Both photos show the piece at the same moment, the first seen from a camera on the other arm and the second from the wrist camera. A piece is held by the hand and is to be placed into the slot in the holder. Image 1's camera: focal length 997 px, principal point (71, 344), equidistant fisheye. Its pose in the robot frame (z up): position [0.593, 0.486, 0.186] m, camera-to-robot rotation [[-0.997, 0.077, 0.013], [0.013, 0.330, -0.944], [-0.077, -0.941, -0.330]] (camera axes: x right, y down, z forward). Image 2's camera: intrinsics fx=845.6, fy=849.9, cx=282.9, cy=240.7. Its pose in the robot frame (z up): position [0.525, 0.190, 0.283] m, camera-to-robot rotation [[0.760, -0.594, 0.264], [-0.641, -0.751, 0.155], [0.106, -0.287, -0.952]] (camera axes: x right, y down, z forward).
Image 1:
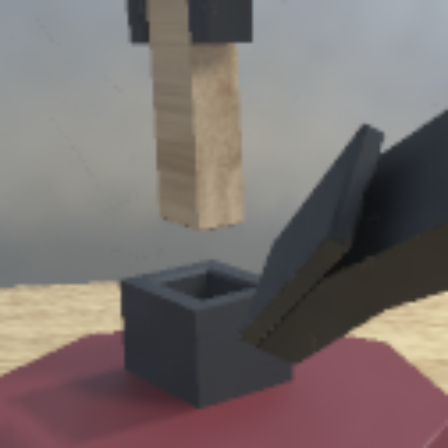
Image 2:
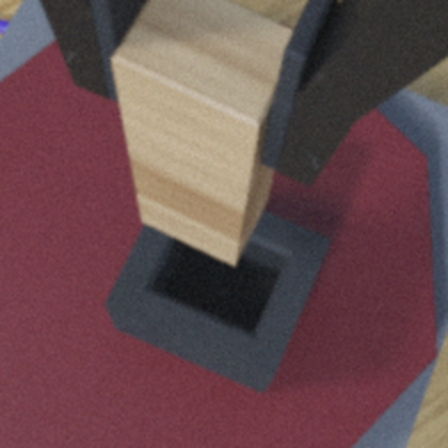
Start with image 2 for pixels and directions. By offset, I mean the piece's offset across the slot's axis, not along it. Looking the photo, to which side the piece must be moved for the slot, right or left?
Right
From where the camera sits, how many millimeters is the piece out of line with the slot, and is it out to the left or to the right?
4.3 mm, to the left
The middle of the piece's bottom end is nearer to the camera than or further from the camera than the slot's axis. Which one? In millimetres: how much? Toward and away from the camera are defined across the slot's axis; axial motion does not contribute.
6.1 mm further
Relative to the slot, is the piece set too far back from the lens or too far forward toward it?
Too far back from the lens, 6.1 mm.
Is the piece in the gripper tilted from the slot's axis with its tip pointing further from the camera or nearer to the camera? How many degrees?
0°
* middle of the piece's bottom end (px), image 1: (201, 221)
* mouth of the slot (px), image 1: (204, 282)
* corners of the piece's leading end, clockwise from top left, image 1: (162, 219), (202, 212), (241, 223), (199, 231)
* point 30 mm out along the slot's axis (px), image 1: (199, 176)
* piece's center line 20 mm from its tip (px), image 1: (198, 147)
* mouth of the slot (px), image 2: (220, 271)
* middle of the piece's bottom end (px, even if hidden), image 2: (204, 212)
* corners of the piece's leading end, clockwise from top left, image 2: (177, 164), (262, 204), (233, 262), (146, 220)
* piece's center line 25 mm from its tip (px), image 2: (206, 163)
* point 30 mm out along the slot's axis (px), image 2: (226, 228)
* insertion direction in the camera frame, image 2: [-0.11, 0.29, 0.95]
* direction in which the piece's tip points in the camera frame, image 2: [-0.10, 0.29, 0.95]
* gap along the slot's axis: 19.2 mm
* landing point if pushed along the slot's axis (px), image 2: (203, 241)
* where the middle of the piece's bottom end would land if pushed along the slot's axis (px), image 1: (204, 290)
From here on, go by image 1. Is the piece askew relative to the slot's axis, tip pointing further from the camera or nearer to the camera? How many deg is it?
0°
